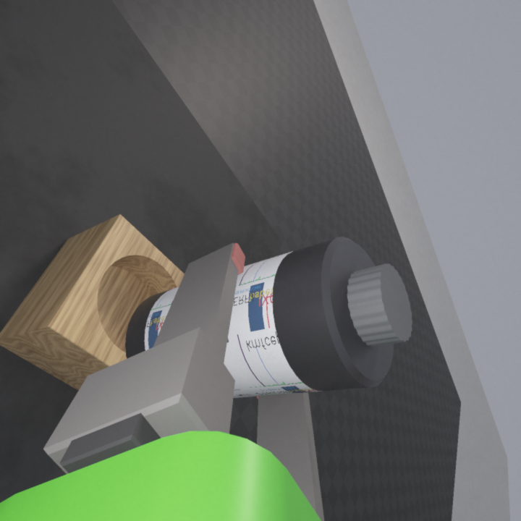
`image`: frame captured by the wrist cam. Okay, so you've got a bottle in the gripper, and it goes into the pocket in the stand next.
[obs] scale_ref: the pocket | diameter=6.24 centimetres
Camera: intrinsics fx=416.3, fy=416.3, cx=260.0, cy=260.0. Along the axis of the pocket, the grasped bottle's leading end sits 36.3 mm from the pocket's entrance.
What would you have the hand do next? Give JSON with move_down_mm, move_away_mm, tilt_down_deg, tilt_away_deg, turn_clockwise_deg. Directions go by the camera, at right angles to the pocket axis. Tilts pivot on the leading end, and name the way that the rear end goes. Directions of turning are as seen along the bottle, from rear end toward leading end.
{"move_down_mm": -25.5, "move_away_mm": 19.1, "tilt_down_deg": 1, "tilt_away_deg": 1, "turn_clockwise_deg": 0}
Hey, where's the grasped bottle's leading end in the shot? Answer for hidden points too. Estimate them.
(169, 346)
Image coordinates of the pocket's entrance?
(143, 304)
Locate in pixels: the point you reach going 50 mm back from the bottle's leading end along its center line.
(243, 331)
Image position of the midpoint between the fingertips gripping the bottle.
(250, 318)
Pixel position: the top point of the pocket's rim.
(133, 255)
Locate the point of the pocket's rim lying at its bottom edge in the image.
(153, 355)
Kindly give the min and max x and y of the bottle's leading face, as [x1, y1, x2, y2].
[126, 297, 205, 398]
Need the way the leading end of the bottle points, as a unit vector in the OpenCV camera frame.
[-0.78, 0.25, 0.57]
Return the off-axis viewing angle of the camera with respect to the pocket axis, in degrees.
40°
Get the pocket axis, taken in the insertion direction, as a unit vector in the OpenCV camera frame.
[-0.80, 0.23, 0.55]
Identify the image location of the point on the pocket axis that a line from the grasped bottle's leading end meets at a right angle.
(185, 293)
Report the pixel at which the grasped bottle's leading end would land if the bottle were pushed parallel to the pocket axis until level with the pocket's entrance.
(125, 354)
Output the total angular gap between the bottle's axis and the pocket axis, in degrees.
2°
